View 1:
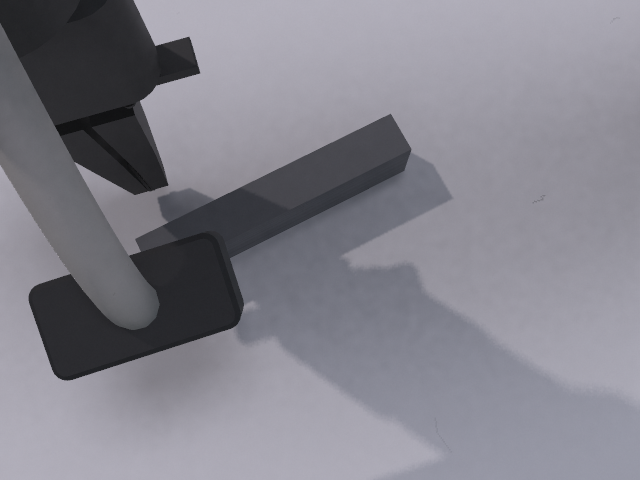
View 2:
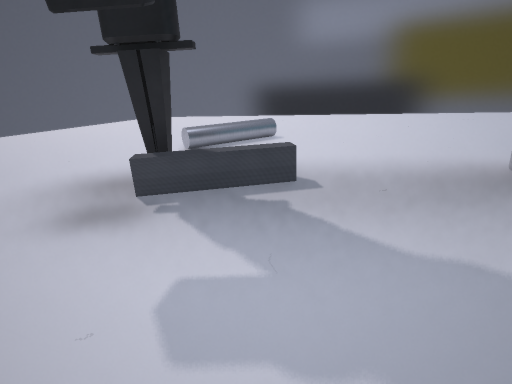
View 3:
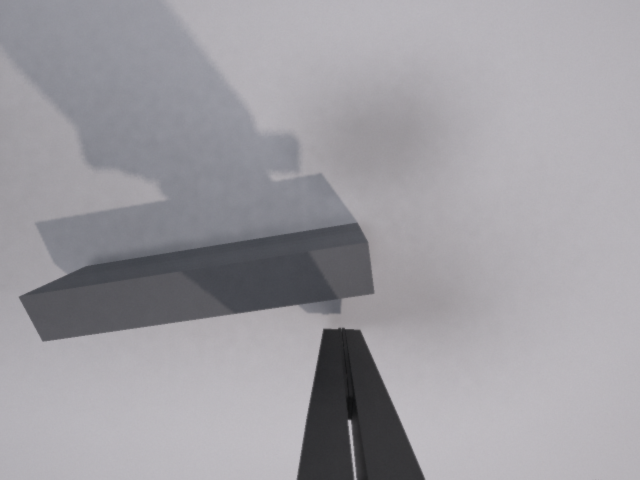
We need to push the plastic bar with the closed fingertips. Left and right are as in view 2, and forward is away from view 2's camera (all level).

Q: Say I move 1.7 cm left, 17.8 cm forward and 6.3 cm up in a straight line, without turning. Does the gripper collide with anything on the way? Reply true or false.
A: false
